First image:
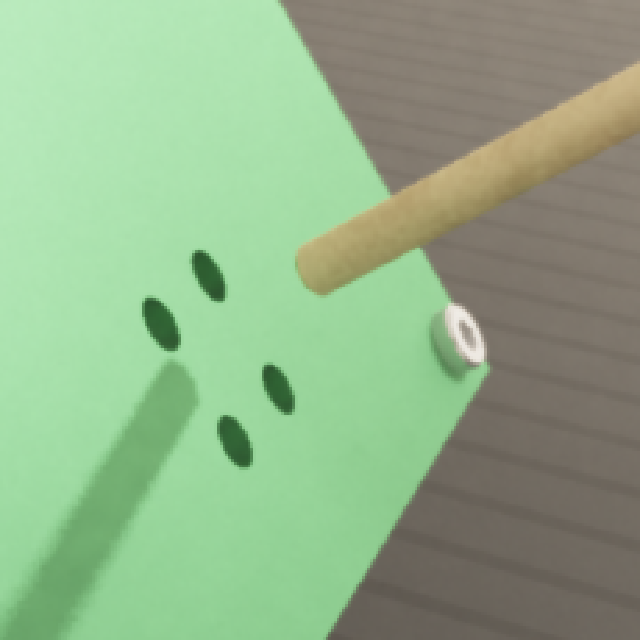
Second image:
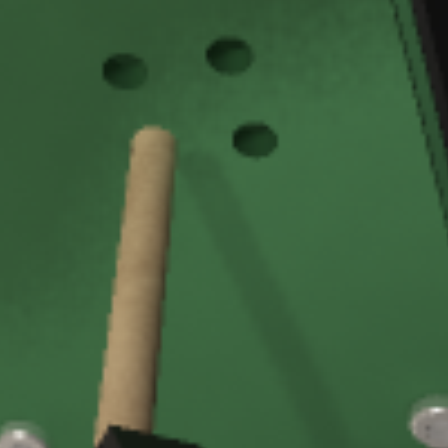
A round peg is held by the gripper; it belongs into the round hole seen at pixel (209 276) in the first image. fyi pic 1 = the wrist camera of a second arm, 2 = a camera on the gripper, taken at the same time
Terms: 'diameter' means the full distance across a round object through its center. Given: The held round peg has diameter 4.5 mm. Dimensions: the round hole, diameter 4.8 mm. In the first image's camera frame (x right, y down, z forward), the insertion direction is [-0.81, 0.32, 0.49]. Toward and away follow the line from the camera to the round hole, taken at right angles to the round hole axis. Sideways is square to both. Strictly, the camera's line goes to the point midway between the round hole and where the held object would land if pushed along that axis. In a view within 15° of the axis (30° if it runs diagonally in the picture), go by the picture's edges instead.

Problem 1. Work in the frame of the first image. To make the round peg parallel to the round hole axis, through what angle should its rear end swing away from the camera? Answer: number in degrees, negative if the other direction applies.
0

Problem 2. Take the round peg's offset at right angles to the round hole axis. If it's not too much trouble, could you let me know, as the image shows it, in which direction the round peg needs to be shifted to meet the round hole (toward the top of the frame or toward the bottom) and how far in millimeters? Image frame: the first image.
Toward the top of the frame, 3.6 mm

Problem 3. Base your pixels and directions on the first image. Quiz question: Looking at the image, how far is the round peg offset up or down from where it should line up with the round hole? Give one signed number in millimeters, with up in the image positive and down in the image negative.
-3.6 mm

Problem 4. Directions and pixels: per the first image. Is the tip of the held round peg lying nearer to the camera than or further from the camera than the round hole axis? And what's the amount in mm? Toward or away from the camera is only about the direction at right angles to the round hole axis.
Nearer, 2.1 mm
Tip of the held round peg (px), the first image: (307, 274)
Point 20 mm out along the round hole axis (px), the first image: (406, 168)
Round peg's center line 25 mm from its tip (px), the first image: (573, 132)
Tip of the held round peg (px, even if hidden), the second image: (155, 141)
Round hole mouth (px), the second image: (124, 71)
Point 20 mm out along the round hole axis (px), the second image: (106, 197)
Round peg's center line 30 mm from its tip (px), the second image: (131, 368)
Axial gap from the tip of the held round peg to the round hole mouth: 9.1 mm
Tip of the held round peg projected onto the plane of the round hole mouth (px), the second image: (161, 86)
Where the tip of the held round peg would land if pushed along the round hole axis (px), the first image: (219, 320)
